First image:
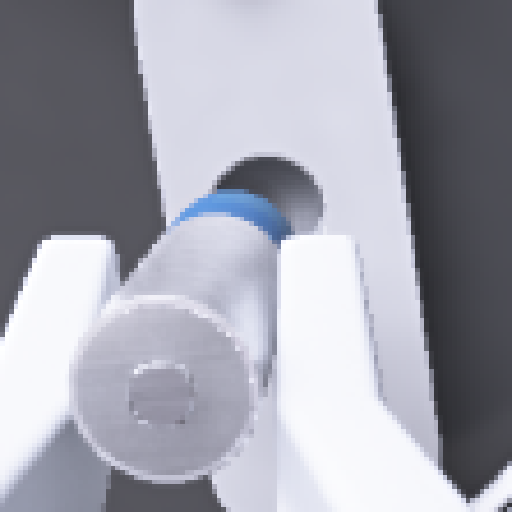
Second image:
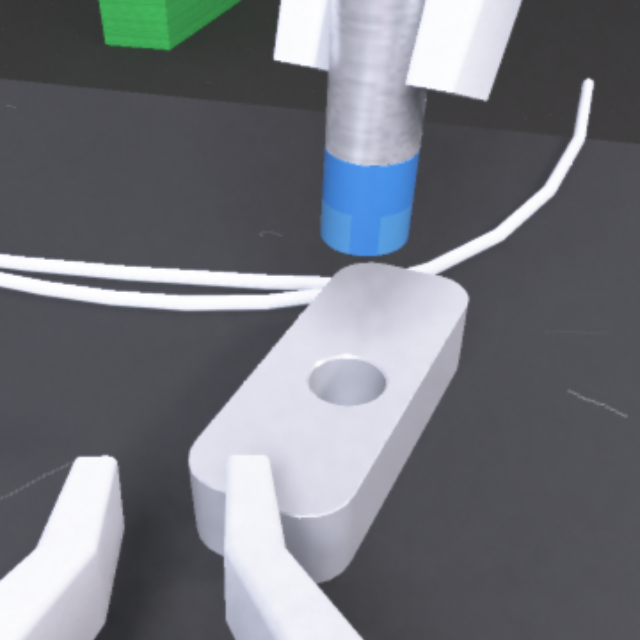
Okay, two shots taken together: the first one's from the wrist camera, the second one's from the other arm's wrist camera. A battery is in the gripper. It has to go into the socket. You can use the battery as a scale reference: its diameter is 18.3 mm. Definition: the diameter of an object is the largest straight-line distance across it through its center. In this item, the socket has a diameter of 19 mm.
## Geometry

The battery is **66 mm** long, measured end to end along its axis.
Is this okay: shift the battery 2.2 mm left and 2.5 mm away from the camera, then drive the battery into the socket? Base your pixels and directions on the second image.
Yes. It's already straight, so go ahead.

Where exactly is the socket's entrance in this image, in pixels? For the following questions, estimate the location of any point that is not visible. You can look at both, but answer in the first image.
x=267, y=214

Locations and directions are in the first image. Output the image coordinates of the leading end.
x=232, y=256

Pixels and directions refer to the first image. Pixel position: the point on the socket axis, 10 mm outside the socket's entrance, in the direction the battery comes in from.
x=264, y=225

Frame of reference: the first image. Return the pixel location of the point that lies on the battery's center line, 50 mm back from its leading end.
x=183, y=351

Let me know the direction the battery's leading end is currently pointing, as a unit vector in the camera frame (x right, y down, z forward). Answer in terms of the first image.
[0.04, -0.14, 0.99]

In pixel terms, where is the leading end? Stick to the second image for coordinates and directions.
x=363, y=234

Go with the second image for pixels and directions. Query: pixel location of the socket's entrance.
x=347, y=379

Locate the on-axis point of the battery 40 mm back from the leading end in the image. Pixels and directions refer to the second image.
x=382, y=32

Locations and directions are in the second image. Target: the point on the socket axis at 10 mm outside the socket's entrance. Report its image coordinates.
x=348, y=346

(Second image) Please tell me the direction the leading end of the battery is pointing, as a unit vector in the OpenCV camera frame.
[0.03, 0.73, 0.68]

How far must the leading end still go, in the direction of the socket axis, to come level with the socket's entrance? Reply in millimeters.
41.0 mm

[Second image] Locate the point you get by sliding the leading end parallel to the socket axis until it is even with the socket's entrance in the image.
x=355, y=386

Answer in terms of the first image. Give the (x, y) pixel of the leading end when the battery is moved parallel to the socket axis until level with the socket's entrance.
x=247, y=208
